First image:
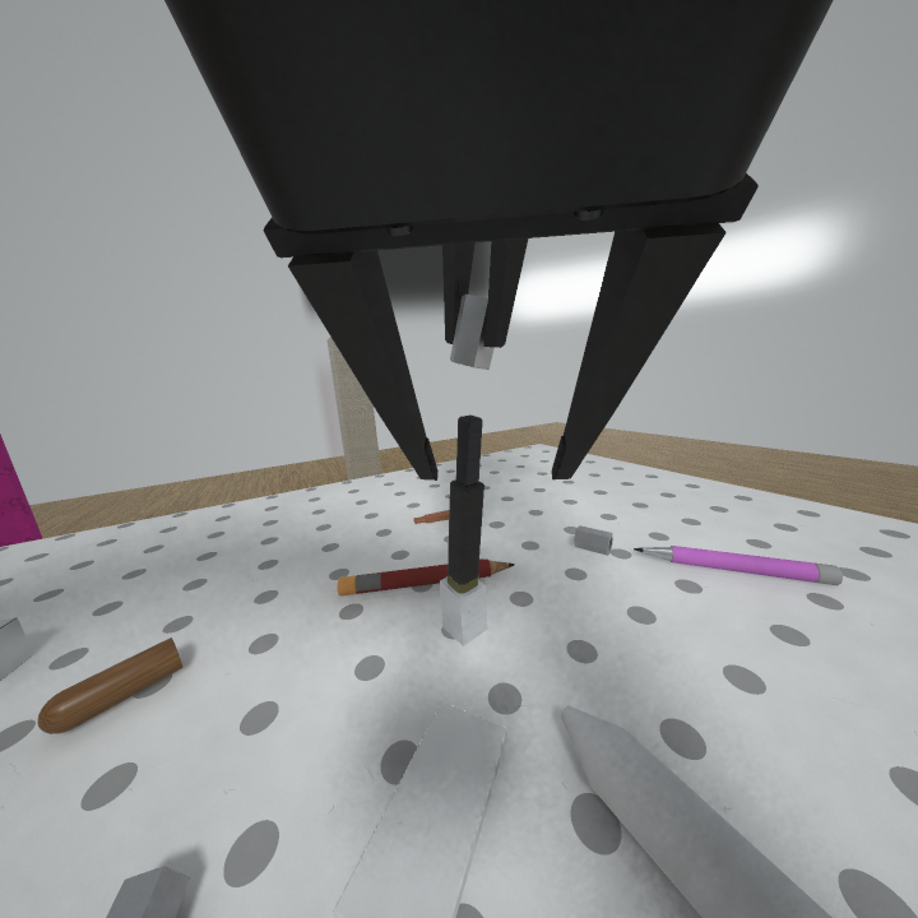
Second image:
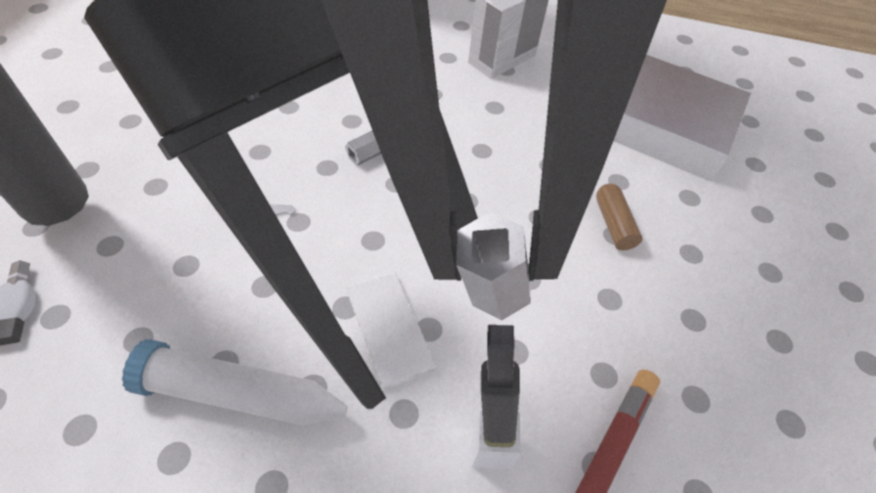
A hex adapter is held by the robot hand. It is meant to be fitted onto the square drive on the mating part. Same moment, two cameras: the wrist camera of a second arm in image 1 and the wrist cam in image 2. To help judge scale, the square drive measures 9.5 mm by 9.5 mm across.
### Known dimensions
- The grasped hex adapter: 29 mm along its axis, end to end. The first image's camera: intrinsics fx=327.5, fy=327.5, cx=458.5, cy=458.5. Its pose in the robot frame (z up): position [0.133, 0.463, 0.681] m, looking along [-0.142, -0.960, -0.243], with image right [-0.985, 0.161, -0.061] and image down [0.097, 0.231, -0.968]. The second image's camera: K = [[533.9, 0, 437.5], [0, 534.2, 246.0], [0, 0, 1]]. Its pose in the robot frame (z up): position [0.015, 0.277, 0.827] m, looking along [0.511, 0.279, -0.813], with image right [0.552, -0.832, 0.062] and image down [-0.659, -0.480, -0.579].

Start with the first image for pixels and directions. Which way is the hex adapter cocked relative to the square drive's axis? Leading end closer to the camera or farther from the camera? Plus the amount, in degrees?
1° closer

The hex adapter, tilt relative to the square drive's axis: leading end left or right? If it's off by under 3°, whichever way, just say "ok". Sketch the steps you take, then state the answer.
Leading end at (469, 365)
20 mm back along its center line: (478, 321)
If it were straight, that would be at (471, 320)
The difference has a component of 7.4 px right
At about 2.16 px/mm, that's 7.4 / 2.16 = 3.4 mm
Its rear end leans asin(3.4 / 20) = 10° that way, so its leading end points left
Answer: Left

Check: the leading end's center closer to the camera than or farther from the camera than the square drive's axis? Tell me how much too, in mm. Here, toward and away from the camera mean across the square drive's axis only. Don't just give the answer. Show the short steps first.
The first image: leading end at (469, 365), square drive at (470, 417)
The second image: leading end at (501, 289), square drive at (500, 335)
Let g be the gap along the axis, d the offset away from the first image's camera, and s the offset to the right in the first image
s ≈ -1.9 mm
In the first image it looks 24.9 mm out along the axis: 0.97 g + 0.23 d = 24.9
In the second image it looks 0.0 mm across the axis (right is positive): 0.76 d - 0.65 s = 0.0
Solving: g = 26.1 mm, d = -1.6 mm
Answer: 1.6 mm closer

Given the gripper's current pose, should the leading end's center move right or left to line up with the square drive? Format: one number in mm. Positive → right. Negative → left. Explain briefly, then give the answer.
Leading end at (469, 365), square drive at (470, 417)
Gap along the axis ≈ 26.0 mm
Pushed straight on, it lands at (466, 417)
Its miss has a component of 3.6 px left
Scale that way ≈ 1.94 px/mm
Offset = 3.6 / 1.94 = 1.9 mm
Answer: +1.9

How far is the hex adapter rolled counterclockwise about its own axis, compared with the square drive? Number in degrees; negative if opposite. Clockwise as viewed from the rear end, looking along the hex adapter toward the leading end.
+1
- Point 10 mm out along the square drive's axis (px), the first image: (471, 397)
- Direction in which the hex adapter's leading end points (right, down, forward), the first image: [-0.20, 0.92, 0.34]
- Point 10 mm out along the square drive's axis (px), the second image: (500, 321)
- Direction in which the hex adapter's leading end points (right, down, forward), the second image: [0.20, 0.47, 0.86]
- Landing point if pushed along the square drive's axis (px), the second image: (500, 328)
